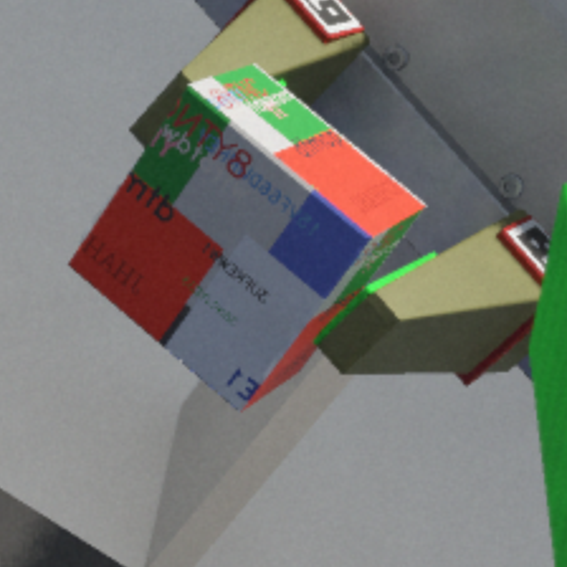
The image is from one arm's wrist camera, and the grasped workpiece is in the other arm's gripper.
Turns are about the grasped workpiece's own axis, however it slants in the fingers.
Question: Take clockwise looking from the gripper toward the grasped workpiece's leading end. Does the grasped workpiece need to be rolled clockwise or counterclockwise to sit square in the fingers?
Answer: counterclockwise
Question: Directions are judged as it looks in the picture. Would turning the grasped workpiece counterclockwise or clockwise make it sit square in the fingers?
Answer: clockwise
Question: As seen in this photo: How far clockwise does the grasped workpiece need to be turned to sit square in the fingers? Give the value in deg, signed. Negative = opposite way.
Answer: 8
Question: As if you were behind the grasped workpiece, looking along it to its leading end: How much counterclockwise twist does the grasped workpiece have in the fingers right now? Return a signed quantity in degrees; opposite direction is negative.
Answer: -8
